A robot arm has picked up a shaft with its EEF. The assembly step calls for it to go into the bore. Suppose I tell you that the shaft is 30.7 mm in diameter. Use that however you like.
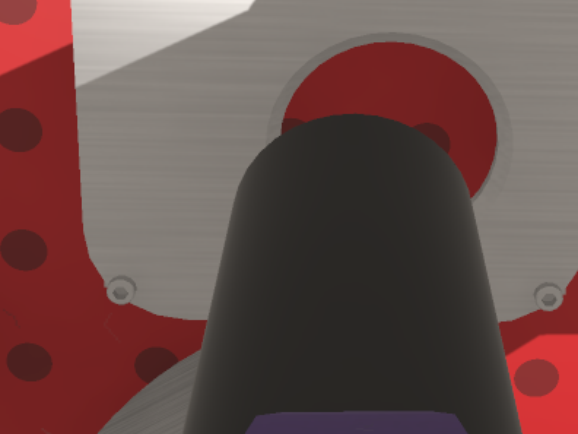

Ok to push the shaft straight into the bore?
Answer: No. Shift the shaft 5.4 mm to the right. Then push it straight in.
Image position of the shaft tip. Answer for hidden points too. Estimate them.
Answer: (352, 224)
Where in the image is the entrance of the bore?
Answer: (389, 148)
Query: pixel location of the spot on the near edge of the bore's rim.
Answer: (386, 45)
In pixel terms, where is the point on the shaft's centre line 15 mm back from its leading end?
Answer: (352, 300)
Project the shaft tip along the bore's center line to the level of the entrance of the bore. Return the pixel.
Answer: (352, 146)
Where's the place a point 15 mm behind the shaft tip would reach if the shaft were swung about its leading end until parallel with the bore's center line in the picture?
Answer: (352, 300)
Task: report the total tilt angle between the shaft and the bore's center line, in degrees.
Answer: 0
